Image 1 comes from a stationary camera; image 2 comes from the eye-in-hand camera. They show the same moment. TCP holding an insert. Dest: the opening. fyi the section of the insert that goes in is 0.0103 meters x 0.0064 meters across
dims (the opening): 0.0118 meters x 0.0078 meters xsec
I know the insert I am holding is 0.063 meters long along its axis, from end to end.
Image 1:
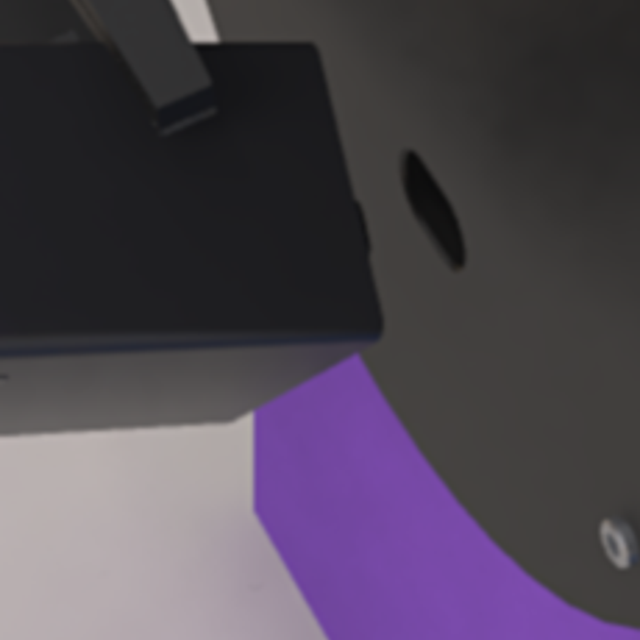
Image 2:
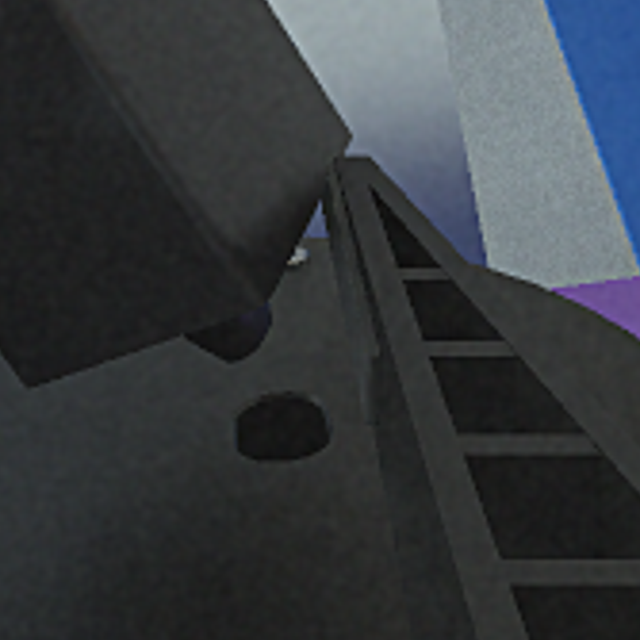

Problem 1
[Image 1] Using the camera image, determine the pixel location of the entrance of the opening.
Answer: (432, 209)

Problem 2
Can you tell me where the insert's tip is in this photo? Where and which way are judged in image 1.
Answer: (354, 233)

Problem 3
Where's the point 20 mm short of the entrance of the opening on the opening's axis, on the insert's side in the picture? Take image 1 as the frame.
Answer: (222, 283)

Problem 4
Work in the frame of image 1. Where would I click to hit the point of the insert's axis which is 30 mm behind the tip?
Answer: (57, 241)

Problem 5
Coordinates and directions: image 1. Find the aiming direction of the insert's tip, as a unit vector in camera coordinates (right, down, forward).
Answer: [0.87, 0.00, 0.49]

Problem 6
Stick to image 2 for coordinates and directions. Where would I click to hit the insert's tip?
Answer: (248, 339)

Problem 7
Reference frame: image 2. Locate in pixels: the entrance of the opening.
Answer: (281, 425)

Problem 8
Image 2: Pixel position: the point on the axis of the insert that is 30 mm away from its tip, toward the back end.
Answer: (55, 54)

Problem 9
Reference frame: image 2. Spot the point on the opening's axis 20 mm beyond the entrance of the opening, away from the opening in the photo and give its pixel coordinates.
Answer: (253, 208)

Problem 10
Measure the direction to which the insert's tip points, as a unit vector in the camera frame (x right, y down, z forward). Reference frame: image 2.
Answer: [0.53, 0.81, 0.24]

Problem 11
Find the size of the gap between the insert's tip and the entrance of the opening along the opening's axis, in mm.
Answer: 8.0 mm

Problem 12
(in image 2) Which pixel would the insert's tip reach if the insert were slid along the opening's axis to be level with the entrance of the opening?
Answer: (259, 423)

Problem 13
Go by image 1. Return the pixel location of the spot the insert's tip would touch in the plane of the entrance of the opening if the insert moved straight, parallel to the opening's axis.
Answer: (437, 203)

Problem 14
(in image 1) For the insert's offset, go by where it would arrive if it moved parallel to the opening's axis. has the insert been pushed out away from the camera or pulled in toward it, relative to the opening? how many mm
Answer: pulled in toward the camera, 2.0 mm

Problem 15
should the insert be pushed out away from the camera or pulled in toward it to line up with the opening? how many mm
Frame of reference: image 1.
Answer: pushed out away from the camera, 2.0 mm

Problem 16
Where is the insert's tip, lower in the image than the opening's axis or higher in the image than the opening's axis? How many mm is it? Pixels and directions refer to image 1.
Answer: higher, 0.3 mm

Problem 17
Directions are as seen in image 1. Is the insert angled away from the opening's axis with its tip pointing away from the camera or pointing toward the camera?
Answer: away

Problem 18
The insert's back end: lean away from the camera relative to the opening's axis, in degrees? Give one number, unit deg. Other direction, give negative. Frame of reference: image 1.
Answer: -20

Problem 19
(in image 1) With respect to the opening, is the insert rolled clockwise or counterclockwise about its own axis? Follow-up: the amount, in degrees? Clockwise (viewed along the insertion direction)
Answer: clockwise, 26°

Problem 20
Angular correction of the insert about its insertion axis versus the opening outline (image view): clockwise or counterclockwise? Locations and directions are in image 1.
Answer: counterclockwise

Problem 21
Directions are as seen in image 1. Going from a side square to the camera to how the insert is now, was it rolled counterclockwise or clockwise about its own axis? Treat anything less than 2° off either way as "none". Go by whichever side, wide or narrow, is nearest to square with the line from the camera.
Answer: counterclockwise

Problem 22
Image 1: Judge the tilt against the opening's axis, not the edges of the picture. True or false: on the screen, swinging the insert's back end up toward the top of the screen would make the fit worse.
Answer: True

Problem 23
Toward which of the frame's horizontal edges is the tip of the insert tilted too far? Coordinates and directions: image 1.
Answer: Toward the bottom edge

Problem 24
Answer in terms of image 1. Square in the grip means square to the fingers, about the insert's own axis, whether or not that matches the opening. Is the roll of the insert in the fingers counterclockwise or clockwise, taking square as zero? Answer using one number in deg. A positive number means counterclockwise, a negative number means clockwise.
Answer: -23
